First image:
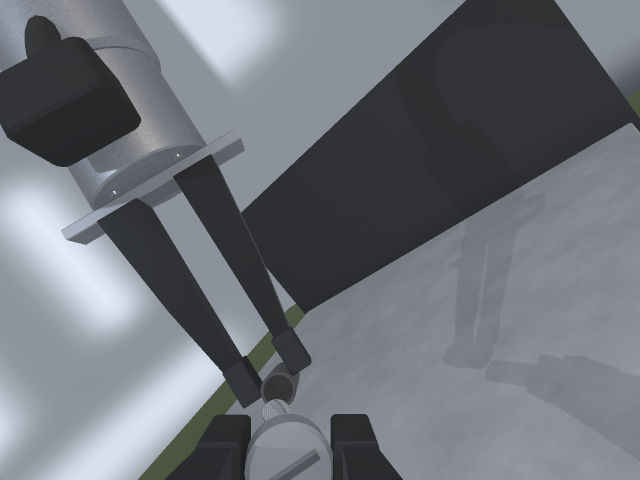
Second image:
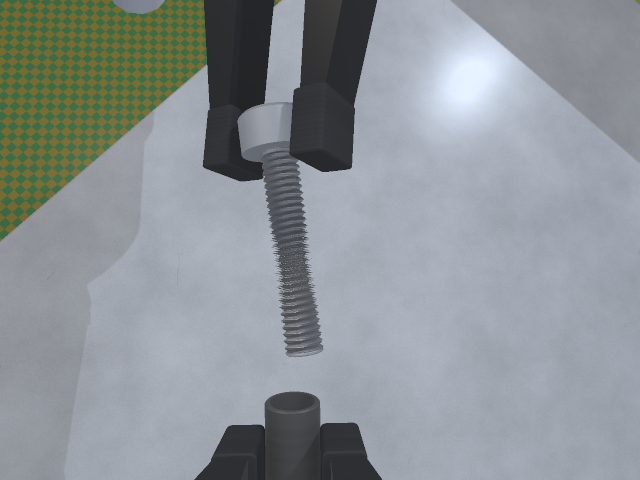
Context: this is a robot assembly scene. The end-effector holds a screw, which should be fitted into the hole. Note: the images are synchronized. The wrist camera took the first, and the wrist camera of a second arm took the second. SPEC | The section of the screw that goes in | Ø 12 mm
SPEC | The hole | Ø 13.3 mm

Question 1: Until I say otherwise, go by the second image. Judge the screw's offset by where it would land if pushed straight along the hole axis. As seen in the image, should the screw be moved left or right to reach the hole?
Left
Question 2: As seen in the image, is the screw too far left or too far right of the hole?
Too far right
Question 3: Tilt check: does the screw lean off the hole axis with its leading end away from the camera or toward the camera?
toward
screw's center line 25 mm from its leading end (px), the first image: [279, 427]
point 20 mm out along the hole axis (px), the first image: [274, 398]
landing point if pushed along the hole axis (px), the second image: [305, 392]
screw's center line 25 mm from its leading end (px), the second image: [294, 270]
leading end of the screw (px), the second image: [304, 352]
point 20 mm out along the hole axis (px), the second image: [291, 331]
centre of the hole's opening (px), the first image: [278, 390]
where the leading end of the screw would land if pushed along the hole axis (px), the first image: [278, 407]
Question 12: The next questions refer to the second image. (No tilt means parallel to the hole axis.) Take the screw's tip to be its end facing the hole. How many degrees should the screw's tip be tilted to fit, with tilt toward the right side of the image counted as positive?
-6.6°
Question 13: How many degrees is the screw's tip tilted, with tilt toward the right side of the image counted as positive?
6.6°
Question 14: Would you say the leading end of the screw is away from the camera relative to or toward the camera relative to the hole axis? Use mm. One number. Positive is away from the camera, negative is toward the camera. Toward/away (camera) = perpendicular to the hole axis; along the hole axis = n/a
6
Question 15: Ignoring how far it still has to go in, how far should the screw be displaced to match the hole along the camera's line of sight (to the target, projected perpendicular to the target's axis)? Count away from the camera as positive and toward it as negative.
-6 mm
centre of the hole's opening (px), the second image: [292, 401]
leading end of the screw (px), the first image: [276, 413]
